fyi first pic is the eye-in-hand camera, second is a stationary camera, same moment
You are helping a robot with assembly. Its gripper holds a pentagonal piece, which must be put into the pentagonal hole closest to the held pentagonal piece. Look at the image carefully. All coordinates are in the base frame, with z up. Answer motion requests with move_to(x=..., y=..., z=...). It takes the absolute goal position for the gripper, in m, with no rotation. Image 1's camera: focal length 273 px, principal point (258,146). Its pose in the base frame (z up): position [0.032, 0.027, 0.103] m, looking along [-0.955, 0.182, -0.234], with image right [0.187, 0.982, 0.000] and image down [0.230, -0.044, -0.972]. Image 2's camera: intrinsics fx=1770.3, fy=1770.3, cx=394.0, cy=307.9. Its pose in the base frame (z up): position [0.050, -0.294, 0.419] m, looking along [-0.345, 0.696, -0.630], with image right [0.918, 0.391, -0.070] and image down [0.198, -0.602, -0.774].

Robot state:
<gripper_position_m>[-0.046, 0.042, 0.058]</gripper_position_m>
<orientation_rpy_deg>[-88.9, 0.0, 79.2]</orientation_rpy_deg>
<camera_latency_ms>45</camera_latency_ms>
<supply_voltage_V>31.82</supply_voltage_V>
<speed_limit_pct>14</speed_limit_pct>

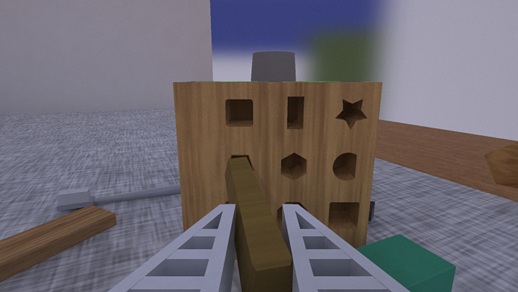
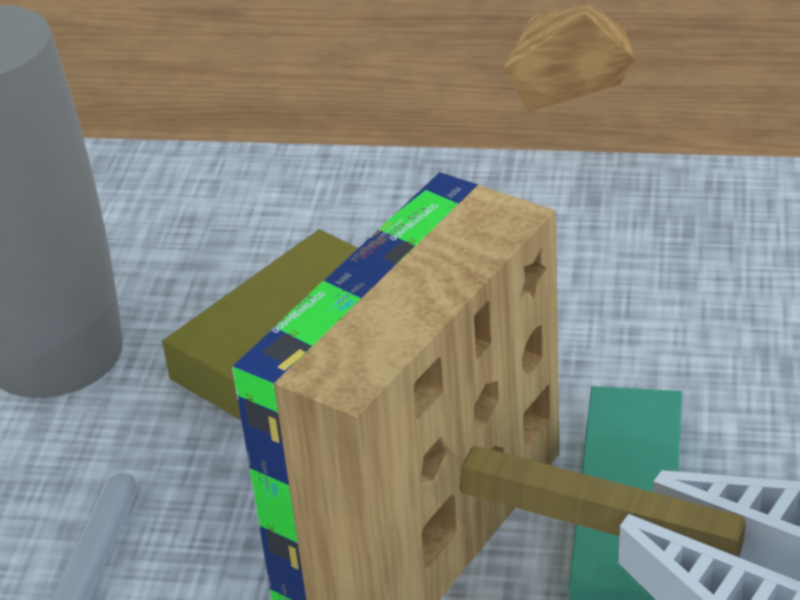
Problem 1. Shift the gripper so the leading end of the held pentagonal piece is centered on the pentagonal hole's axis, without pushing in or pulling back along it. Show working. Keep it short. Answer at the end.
Now at [-0.046, 0.042, 0.058]
Move by [0.000, 0.000, -0.003]
x: -0.046 + 0.000 = -0.046
y: 0.042 + 0.000 = 0.042
z: 0.058 - 0.003 = 0.055
Answer: move_to(x=-0.046, y=0.042, z=0.055)
